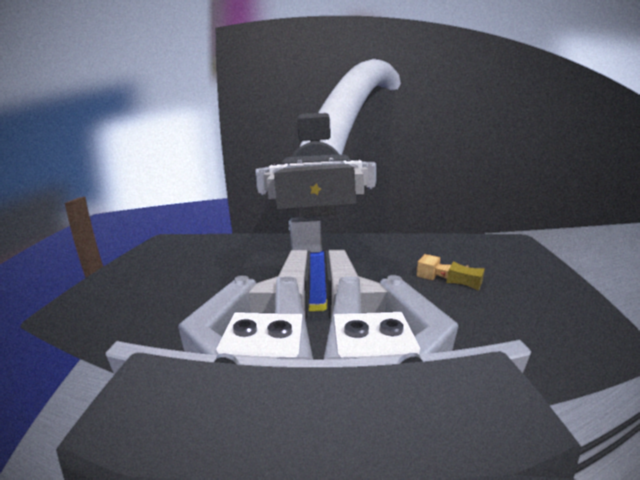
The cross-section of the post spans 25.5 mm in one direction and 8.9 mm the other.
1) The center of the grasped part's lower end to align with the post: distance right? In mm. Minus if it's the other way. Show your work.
Bottom at (317, 214), post at (304, 218)
Gap along the axis ≈ 2.1 mm
Pushed straight on, it lands at (317, 216)
Its miss has a component of 13.4 px right
Scale that way ≈ 1.23 px/mm
Offset = 13.4 / 1.23 = 10.9 mm
Answer: -10.9

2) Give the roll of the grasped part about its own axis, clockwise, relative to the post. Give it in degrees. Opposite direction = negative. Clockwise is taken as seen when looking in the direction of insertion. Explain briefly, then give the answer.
Across its bottom, its midline runs from (299, 215) to (336, 212)
Matched to the post, that would run from (299, 215) to (336, 212)
So it's rolled about 0°
Answer: 0
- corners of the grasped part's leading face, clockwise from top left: (299, 213), (335, 211), (336, 214), (298, 217)
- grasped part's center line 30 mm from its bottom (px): (315, 177)
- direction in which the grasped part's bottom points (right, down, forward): [0.07, 0.95, 0.31]
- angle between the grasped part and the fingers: 88°
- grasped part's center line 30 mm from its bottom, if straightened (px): (315, 177)
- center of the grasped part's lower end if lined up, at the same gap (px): (304, 215)
